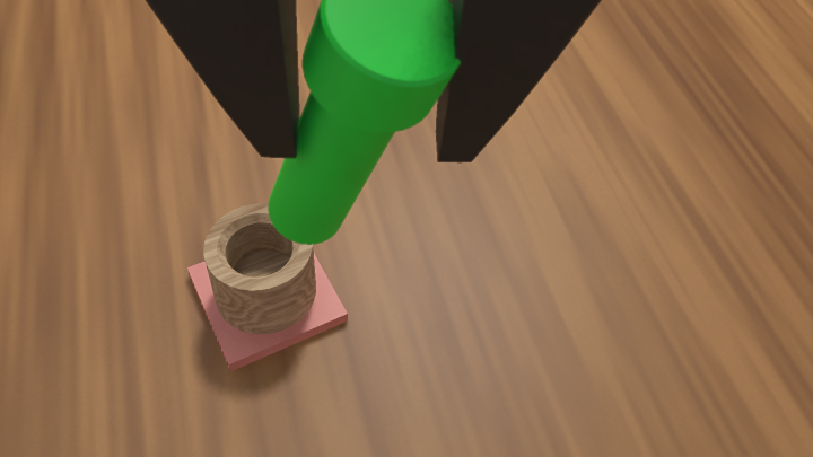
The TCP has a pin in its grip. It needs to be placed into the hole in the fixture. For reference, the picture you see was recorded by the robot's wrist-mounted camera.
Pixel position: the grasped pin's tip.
[306, 209]

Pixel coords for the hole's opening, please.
[258, 244]

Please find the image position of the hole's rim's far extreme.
[255, 218]

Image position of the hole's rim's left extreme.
[224, 249]

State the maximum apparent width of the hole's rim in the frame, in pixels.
69 px

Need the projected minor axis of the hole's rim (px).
53 px

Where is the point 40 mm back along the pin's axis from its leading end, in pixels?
[372, 70]

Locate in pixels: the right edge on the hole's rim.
[292, 240]

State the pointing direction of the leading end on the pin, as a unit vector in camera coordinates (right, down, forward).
[-0.33, 0.48, 0.81]

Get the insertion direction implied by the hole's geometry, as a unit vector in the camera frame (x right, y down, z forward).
[-0.05, 0.66, 0.75]

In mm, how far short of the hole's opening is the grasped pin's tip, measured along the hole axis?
34.3 mm

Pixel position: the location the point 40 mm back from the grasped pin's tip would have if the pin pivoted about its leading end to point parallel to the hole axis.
[289, 19]

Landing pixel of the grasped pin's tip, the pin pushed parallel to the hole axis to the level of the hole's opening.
[315, 316]

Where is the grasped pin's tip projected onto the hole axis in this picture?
[240, 133]

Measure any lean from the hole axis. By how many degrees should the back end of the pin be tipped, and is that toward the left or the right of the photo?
14°, toward the left.

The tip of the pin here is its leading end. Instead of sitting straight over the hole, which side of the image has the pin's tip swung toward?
Left

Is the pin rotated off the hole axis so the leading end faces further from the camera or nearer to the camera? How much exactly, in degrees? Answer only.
further, 13°

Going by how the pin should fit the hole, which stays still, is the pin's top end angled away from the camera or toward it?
The top end is angled 13 degrees toward the camera.

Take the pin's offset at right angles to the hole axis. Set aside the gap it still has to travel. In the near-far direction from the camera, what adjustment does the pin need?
Move it farther from the camera.
